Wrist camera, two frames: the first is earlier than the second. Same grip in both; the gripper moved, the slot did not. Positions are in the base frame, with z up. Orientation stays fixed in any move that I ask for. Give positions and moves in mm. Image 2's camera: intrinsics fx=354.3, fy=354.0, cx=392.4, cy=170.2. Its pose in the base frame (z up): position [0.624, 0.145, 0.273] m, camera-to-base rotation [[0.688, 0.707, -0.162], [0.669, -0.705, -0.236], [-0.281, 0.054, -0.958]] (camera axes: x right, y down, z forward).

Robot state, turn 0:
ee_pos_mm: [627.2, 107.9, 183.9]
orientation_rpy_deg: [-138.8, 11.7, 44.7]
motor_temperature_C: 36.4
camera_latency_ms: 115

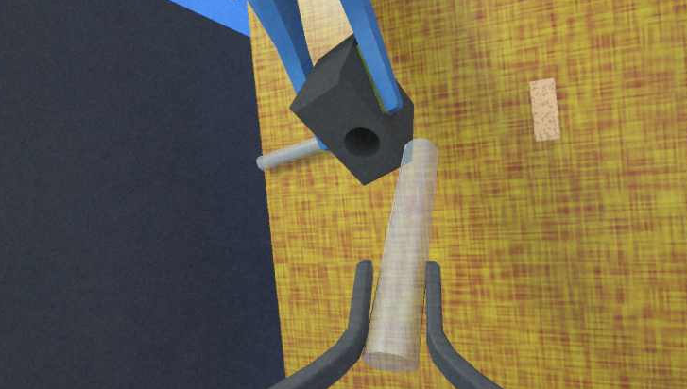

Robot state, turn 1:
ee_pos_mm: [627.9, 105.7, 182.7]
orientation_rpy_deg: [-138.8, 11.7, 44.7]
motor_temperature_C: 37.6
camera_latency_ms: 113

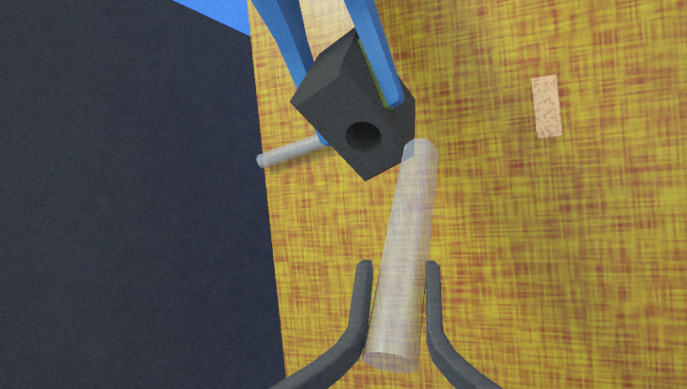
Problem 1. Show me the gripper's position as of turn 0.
[627.2, 107.9, 183.9]
